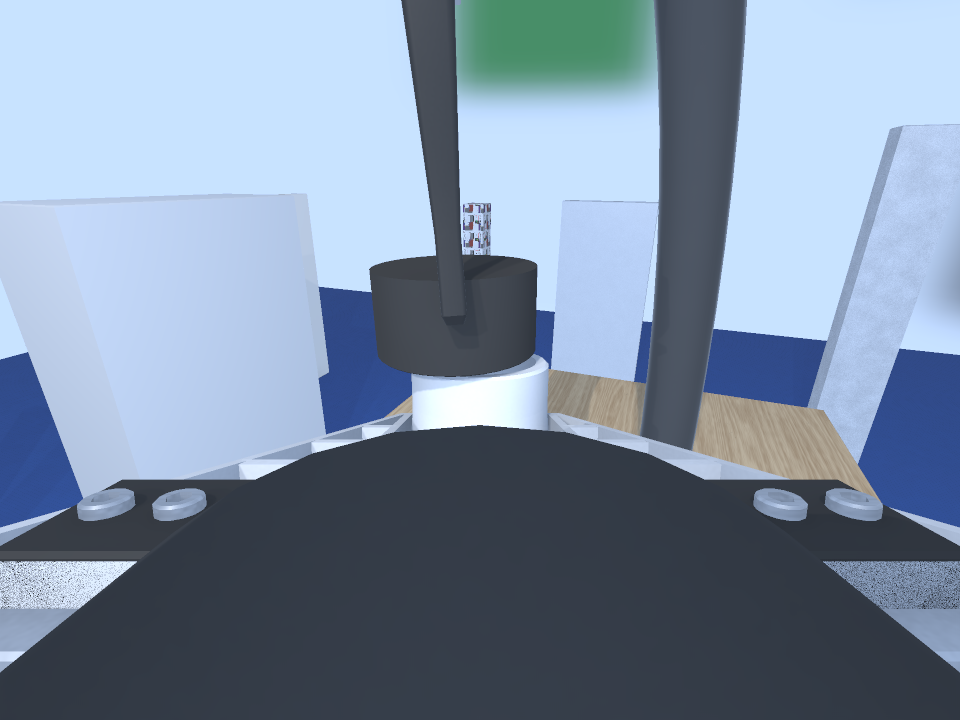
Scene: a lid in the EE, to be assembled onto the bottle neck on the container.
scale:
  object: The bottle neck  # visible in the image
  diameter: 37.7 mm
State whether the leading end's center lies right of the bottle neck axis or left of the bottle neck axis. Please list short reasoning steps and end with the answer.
Leading end at (457, 347), bottle neck at (480, 360)
Gap along the axis ≈ 3.7 mm
Pushed straight on, it lands at (457, 360)
Its miss has a component of 22.8 px left
Scale that way ≈ 3.62 px/mm
Offset = 22.8 / 3.62 = 6.3 mm
Answer: left
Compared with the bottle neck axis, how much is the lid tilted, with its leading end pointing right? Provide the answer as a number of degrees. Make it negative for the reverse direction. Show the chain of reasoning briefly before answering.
Leading end at (457, 347)
10 mm back along its center line: (455, 312)
If it were straight, that would be at (456, 311)
The difference has a component of 0.8 px left
At about 3.74 px/mm, that's 0.8 / 3.74 = 0.2 mm
Its rear end leans asin(0.2 / 10) = 1° that way, so its leading end points right
Answer: 1
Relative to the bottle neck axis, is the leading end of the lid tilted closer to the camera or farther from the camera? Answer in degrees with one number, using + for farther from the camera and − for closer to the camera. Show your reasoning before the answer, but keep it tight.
Leading end at (457, 347)
10 mm back along its center line: (455, 312)
If it were straight, that would be at (456, 311)
The difference has a component of 0.6 px closer to the camera
At about 0.47 px/mm, that's 0.6 / 0.47 = 1.3 mm
Its rear end leans asin(1.3 / 10) = 7° that way, so its leading end points farther from the camera
Answer: 7
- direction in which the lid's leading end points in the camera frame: [0.02, 0.94, 0.34]
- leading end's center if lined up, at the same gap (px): (480, 347)
